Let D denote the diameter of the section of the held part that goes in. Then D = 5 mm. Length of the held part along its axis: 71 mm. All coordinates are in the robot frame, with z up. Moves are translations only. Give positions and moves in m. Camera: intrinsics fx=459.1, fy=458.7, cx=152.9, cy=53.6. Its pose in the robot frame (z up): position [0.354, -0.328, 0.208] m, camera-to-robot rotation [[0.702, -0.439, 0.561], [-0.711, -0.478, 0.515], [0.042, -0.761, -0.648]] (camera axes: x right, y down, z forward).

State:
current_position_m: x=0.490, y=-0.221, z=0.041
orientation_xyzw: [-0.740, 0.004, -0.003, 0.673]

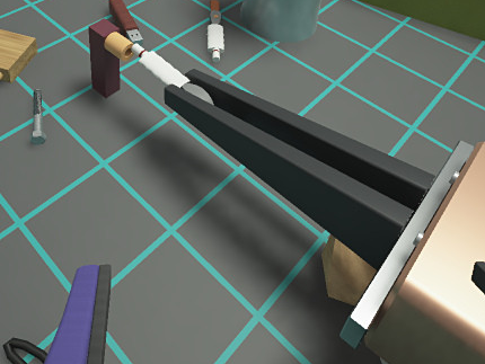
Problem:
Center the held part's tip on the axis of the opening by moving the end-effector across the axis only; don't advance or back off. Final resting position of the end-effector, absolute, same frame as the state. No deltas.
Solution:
x=0.487, y=-0.221, z=0.038

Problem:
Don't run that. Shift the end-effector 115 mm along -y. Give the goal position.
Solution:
x=0.490, y=-0.336, z=0.041
